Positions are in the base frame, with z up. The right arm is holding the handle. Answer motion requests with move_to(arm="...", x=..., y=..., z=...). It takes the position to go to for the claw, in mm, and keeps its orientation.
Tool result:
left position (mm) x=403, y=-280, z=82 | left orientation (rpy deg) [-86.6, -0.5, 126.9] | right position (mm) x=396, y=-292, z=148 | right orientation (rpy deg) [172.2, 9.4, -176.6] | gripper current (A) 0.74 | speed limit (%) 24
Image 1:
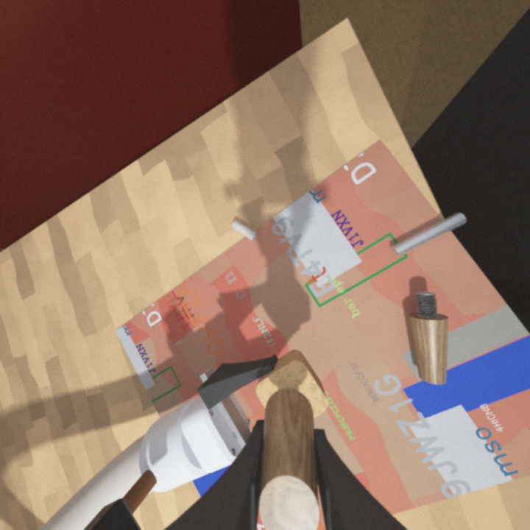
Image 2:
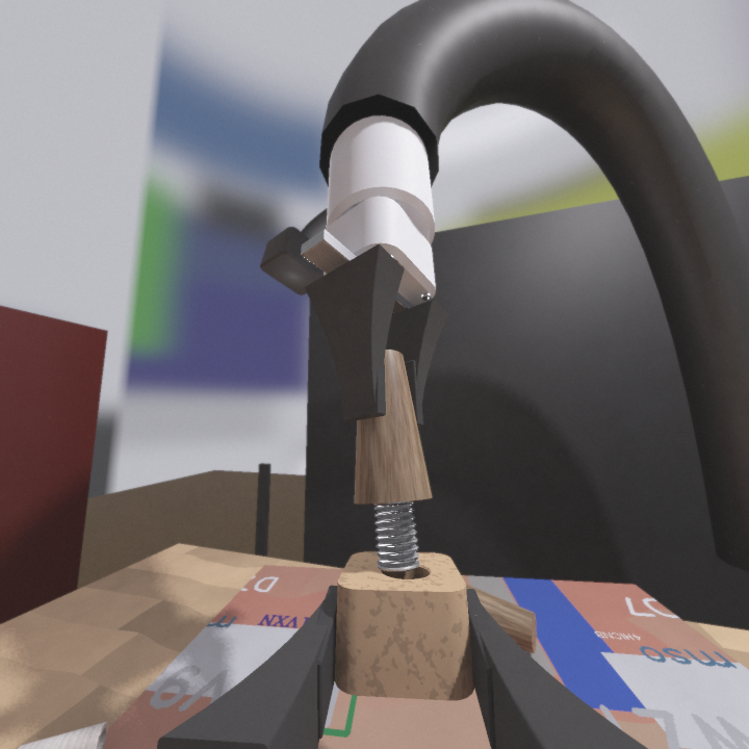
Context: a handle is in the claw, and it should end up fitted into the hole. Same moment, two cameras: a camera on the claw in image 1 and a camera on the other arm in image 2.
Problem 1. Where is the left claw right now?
x=403, y=-280, z=82
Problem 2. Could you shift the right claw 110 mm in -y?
move_to(arm="right", x=396, y=-402, z=148)
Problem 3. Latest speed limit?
24%
